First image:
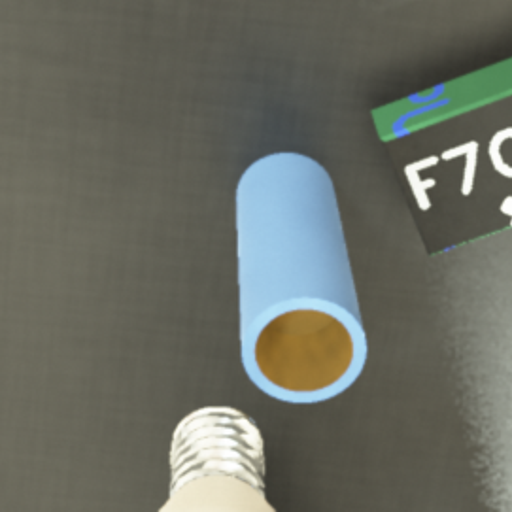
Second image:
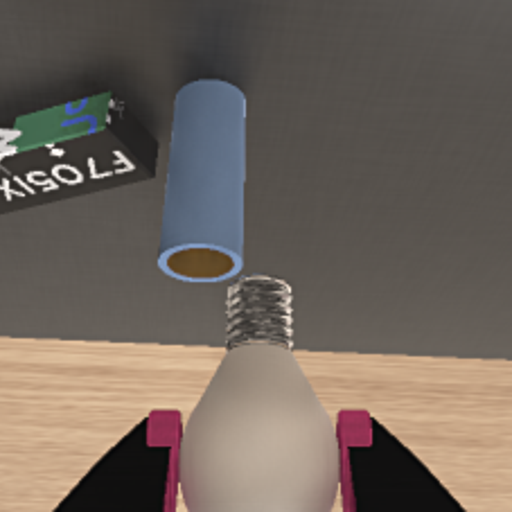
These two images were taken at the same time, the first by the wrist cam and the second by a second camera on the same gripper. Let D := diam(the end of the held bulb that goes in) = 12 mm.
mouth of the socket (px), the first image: (304, 351)
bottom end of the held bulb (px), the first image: (217, 440)
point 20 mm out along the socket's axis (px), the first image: (317, 464)
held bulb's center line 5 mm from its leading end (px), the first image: (217, 470)
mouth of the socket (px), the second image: (200, 263)
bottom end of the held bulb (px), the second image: (259, 287)
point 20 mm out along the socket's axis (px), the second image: (193, 373)
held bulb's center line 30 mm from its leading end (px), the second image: (259, 483)
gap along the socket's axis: 8.0 mm
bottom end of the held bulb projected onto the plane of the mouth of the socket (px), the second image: (259, 245)
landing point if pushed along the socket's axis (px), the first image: (217, 397)
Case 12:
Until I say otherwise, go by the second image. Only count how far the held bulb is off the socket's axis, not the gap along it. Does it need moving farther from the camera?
Yes.
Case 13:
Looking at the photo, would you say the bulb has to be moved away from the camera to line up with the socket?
Yes
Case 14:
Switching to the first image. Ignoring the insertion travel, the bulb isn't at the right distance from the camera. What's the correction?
Bring it closer to the camera.
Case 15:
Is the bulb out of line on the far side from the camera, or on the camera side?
On the far side from the camera, 6.8 mm.
